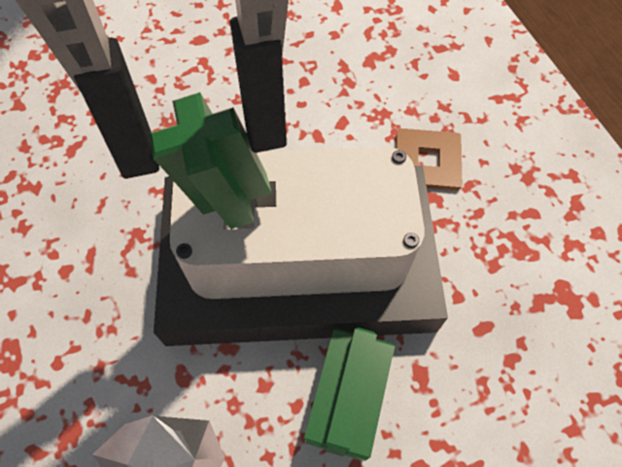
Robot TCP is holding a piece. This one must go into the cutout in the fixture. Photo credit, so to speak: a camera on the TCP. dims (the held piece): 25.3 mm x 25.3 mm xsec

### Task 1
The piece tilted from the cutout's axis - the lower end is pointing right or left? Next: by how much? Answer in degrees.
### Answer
right, 10°

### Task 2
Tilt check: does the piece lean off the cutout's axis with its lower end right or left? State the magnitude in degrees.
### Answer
right, 10°

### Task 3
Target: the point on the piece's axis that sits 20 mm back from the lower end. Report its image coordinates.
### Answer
(219, 170)

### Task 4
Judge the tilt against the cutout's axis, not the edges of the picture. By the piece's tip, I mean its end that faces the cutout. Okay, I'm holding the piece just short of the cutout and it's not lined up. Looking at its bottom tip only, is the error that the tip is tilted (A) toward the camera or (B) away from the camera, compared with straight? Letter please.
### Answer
B

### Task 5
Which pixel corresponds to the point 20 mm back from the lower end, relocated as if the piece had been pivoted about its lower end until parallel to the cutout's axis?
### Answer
(228, 163)

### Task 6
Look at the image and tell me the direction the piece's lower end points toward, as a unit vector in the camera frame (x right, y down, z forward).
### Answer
[0.14, 0.33, 0.93]

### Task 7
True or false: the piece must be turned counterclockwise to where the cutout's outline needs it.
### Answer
False

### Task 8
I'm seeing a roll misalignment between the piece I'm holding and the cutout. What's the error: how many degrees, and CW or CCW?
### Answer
11° CCW

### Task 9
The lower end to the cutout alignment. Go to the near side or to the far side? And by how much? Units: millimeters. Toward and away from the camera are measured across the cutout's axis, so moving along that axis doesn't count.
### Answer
far side, 5.0 mm

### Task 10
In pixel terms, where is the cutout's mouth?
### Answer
(238, 195)

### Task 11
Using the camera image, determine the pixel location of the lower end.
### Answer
(235, 195)

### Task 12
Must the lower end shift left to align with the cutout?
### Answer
no

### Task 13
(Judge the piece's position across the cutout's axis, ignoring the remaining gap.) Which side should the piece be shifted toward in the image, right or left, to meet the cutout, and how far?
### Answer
Right, 1.0 mm
